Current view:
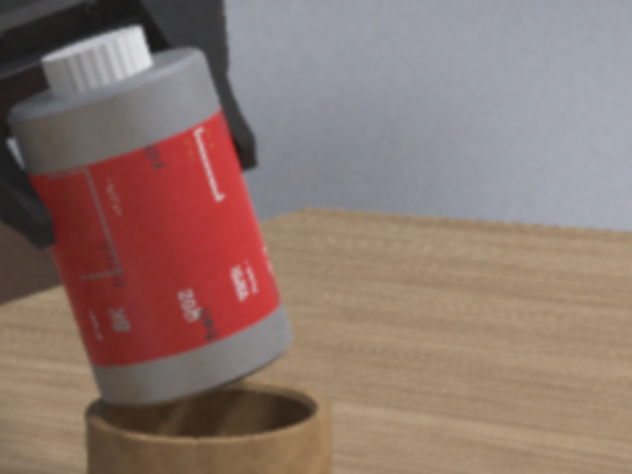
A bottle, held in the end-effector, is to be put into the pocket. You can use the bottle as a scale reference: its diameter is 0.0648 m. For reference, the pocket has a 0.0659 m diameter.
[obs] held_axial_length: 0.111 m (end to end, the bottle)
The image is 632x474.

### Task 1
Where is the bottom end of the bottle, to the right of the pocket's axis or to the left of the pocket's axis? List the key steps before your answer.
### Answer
Lower end at (197, 371), pocket at (207, 408)
Gap along the axis ≈ 10.6 mm
Pushed straight in, it lands at (198, 402)
Its miss has a component of 8.5 px left
Scale that way ≈ 3.13 px/mm
Offset = 8.5 / 3.13 = 2.7 mm
=> left
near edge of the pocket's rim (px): (208, 437)
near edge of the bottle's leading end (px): (198, 395)
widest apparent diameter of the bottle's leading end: 188 px
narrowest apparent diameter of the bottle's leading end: 45 px
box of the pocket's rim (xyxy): [105, 382, 311, 437]
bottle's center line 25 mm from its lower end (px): (174, 299)
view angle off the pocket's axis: 75 deg
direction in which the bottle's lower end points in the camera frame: [0.32, 0.93, 0.17]
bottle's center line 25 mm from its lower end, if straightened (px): (195, 295)
